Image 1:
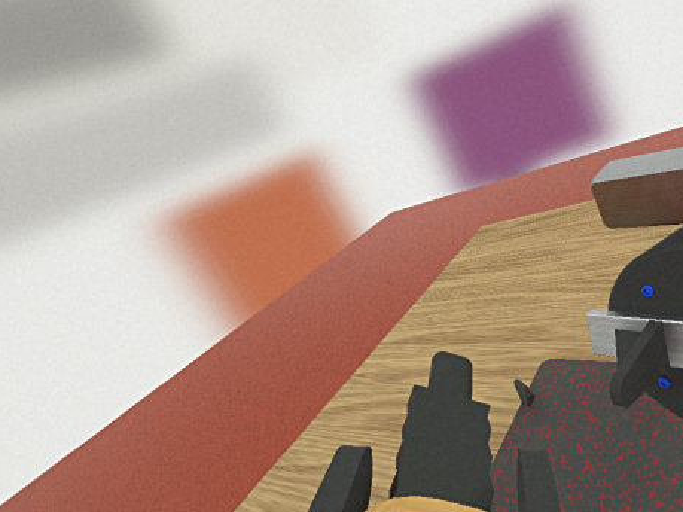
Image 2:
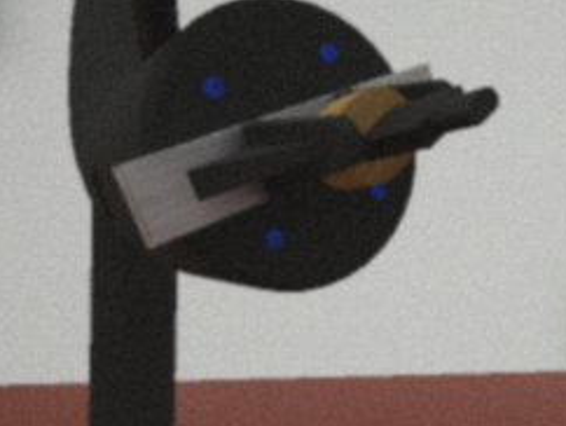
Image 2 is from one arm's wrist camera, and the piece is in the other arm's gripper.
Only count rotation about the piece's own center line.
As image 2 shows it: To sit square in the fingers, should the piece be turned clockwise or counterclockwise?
clockwise
